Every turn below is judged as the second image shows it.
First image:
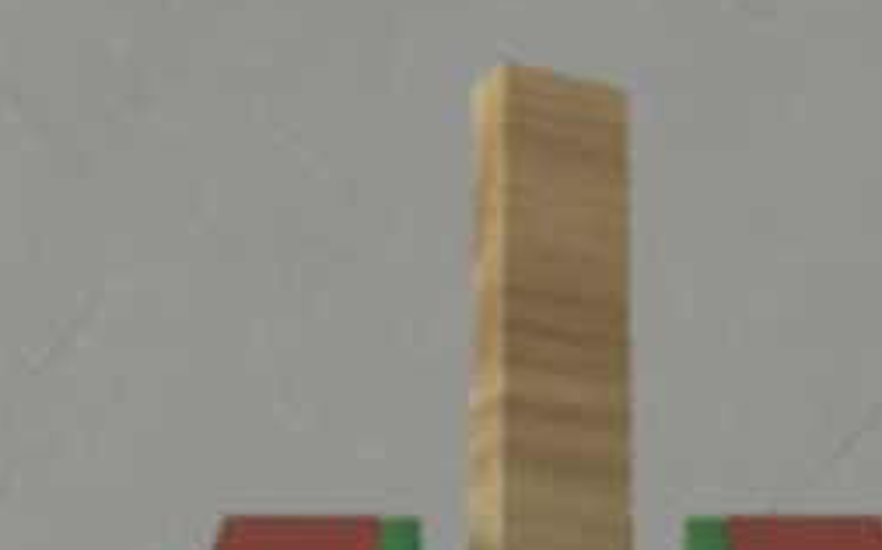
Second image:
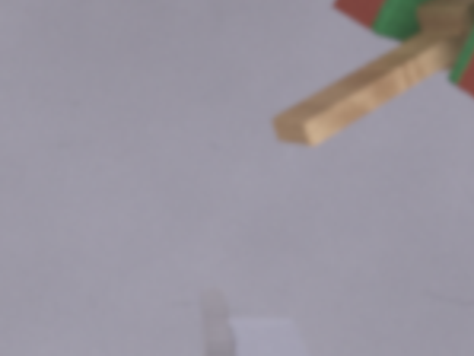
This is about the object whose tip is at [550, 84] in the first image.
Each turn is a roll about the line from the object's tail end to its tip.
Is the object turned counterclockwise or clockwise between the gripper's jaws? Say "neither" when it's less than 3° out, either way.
counterclockwise
